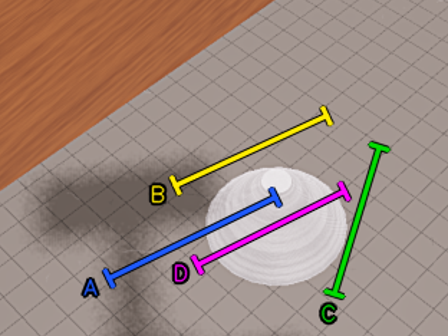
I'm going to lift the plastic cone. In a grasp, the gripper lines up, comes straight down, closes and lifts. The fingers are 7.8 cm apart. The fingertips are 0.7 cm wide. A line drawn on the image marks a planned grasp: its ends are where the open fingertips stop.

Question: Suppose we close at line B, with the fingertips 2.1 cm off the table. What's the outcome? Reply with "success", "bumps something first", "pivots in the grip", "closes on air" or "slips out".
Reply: closes on air
